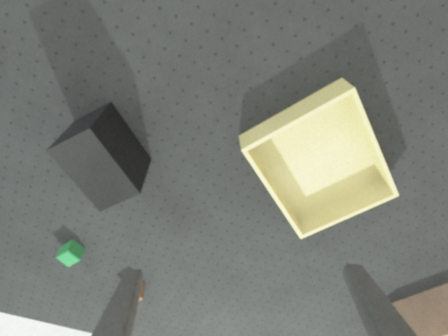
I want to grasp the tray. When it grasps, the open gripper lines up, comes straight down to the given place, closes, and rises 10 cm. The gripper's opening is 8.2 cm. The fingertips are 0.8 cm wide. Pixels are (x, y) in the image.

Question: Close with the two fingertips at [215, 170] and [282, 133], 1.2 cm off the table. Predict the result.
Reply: It's held firmly, and lifts cleanly.
